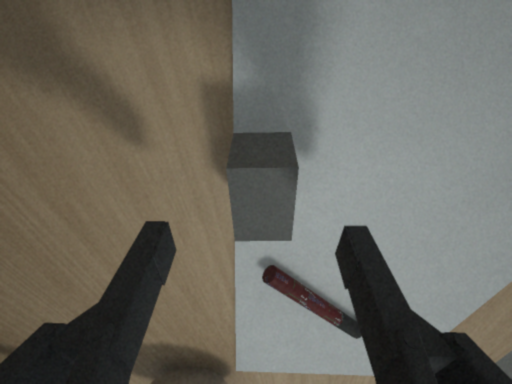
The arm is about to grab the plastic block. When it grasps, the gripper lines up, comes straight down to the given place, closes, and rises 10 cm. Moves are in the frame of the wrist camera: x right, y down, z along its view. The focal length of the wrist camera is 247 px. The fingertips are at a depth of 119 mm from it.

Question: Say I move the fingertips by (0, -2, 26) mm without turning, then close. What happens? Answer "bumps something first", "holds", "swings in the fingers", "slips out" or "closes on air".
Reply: holds
